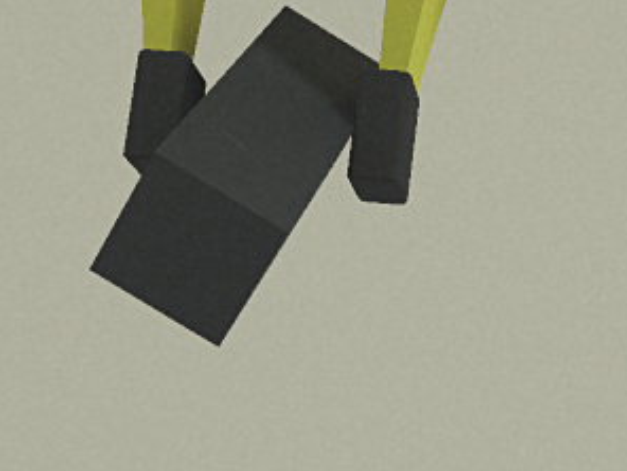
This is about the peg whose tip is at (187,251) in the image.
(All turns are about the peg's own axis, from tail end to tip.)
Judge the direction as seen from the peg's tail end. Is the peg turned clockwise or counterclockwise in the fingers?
Counterclockwise
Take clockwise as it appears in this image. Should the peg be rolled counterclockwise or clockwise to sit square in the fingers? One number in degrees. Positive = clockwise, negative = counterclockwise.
-27.9
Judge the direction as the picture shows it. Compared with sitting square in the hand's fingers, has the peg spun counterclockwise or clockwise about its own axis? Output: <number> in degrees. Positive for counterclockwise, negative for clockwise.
-27.9
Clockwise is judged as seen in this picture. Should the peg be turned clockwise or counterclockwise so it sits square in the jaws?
Counterclockwise
